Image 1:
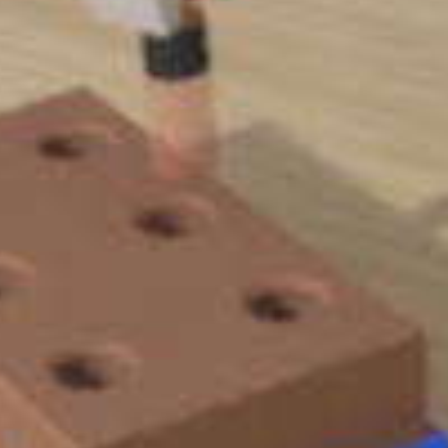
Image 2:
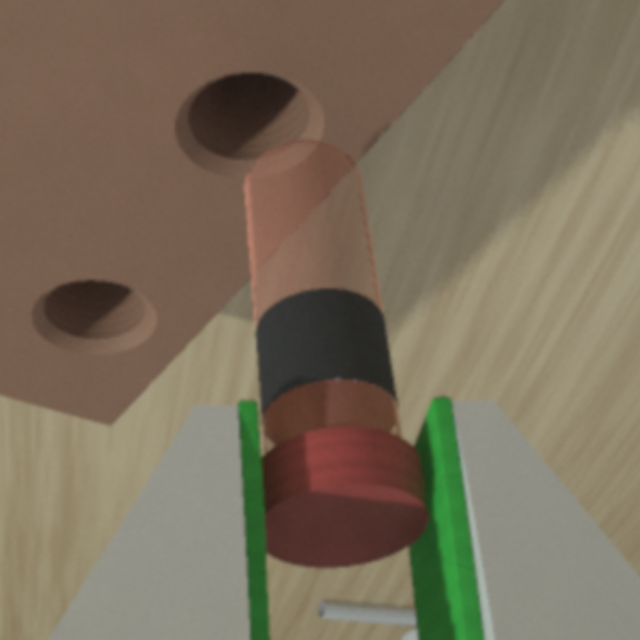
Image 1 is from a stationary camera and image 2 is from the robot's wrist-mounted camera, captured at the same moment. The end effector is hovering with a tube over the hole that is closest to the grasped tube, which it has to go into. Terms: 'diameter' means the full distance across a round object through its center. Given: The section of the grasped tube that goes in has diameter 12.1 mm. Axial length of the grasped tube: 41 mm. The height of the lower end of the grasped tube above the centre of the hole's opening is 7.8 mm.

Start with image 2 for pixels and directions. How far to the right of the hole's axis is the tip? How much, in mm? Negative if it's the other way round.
5.0
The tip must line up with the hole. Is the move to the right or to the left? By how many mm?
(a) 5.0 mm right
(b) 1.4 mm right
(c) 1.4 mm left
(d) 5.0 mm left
d
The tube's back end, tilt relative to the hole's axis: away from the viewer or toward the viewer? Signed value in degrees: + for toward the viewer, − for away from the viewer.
2
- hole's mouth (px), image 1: (175, 216)
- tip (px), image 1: (186, 167)
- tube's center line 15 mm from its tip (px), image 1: (179, 93)
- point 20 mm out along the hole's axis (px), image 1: (168, 119)
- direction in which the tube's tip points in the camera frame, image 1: [0.13, 0.84, 0.52]
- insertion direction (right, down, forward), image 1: [0.10, 0.83, 0.55]
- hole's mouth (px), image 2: (249, 127)
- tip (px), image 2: (301, 178)
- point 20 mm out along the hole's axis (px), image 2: (260, 271)
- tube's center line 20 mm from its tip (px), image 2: (320, 329)
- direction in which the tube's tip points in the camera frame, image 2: [0.00, -0.72, 0.69]
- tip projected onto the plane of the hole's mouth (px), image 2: (295, 126)
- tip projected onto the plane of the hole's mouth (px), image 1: (188, 204)
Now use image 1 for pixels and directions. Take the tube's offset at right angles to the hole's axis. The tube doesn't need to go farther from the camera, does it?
No, it doesn't.
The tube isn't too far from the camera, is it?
Yes, it is.
